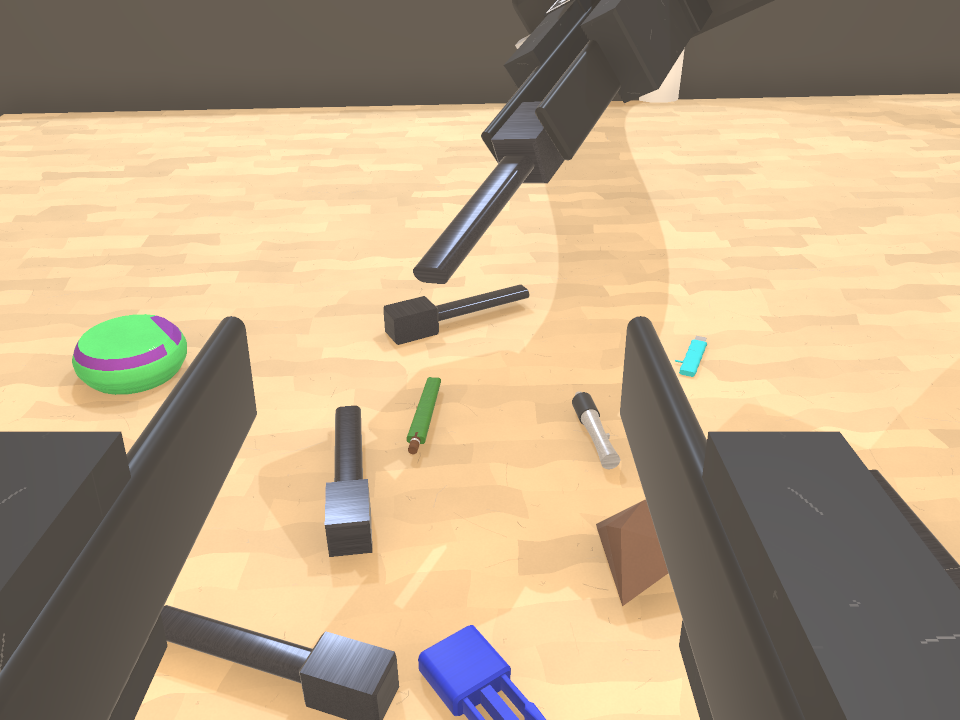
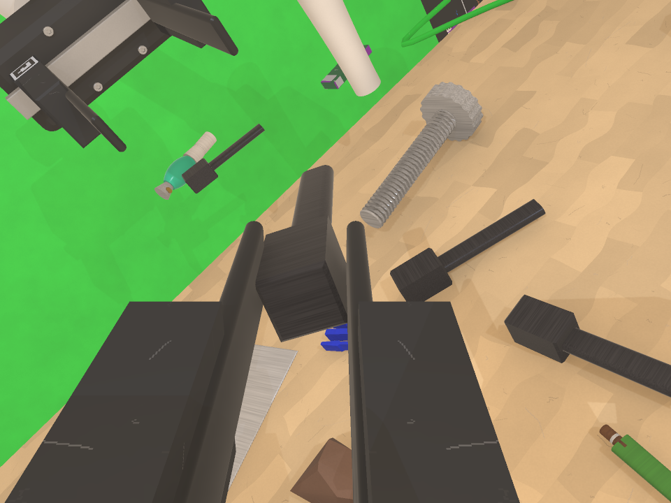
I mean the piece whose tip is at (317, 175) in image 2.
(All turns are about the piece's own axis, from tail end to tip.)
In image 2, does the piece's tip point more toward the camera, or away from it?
Away
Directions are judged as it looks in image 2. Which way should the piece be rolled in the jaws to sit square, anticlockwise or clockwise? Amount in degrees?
Clockwise, 19°
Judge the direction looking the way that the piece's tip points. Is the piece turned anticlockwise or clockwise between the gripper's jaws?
Anticlockwise
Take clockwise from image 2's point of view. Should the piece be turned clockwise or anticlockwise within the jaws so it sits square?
Clockwise
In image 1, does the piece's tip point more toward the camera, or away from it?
Toward
